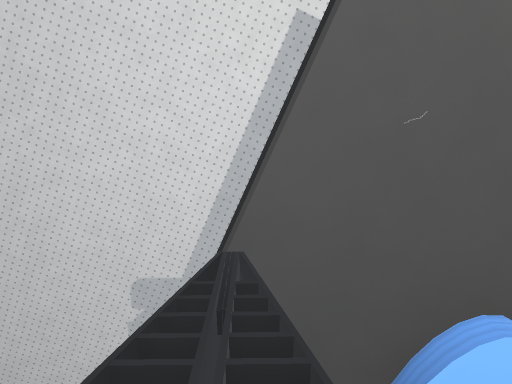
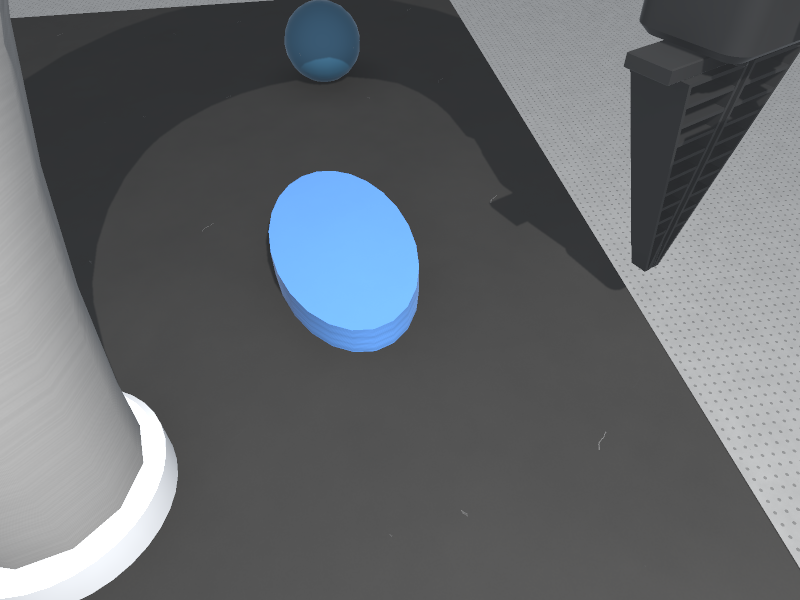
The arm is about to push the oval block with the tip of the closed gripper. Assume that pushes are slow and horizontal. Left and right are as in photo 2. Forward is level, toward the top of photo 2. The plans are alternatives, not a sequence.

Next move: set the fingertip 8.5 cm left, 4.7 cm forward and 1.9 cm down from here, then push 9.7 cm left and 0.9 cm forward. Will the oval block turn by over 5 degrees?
Yes.

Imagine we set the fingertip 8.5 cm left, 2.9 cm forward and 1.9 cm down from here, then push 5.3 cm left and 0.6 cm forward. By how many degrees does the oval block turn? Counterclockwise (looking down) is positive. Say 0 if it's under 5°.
0

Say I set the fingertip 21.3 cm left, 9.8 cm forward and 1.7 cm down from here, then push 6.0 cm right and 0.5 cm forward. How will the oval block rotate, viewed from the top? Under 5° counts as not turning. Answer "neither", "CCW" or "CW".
CW

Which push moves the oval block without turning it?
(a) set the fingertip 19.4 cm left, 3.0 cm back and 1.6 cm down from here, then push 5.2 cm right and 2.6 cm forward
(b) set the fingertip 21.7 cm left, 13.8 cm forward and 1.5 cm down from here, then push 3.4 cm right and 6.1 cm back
(b)

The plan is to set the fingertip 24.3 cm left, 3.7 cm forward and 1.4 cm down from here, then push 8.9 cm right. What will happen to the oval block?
It slides along with almost no turn.

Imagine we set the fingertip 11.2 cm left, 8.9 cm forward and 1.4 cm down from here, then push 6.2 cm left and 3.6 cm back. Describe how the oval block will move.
It slides, and turns counterclockwise by about 25° (seen from above).

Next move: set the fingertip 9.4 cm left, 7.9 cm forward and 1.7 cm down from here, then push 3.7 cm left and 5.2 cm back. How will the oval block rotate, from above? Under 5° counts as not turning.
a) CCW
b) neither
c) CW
c

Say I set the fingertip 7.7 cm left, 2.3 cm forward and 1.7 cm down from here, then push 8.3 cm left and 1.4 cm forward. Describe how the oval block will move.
It slides along with almost no turn.

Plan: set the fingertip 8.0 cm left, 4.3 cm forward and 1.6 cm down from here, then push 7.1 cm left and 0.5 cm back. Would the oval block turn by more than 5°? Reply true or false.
false
